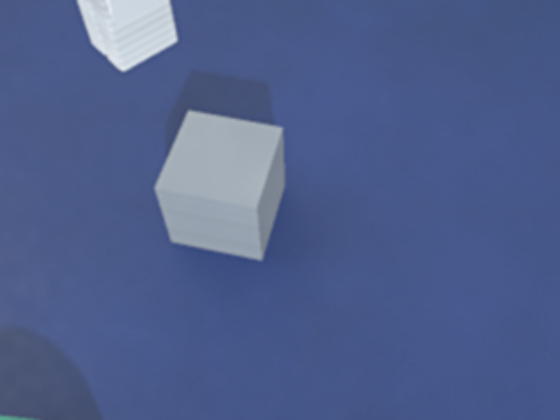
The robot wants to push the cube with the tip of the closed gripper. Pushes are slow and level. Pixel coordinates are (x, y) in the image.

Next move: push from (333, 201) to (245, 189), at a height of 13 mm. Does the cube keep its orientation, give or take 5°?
Yes
